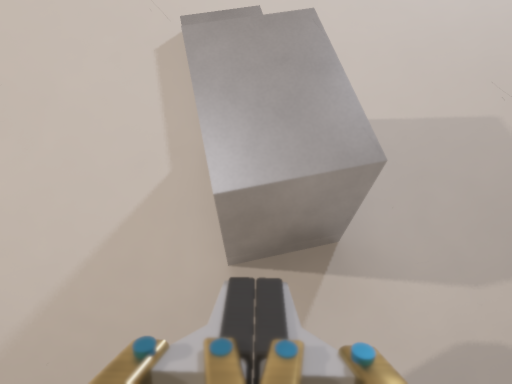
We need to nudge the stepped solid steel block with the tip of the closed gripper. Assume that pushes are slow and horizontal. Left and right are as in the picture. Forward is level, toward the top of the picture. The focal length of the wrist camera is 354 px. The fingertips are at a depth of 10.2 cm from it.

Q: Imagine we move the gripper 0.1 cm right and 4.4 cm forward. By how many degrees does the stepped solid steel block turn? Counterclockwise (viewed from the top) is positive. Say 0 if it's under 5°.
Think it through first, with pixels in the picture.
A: The push goes from [254, 315] to [257, 183].
In the picture, it goes mostly up.
The center of mass is at [260, 128]. Projected to the push's height, it's at [261, 96].
The push's line passes through the center of mass.
Pushing up, through the center of mass, slides it with almost no turn.
Answer: 0

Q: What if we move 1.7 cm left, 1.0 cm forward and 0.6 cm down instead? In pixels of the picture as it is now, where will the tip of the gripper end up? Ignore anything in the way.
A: [201, 286]
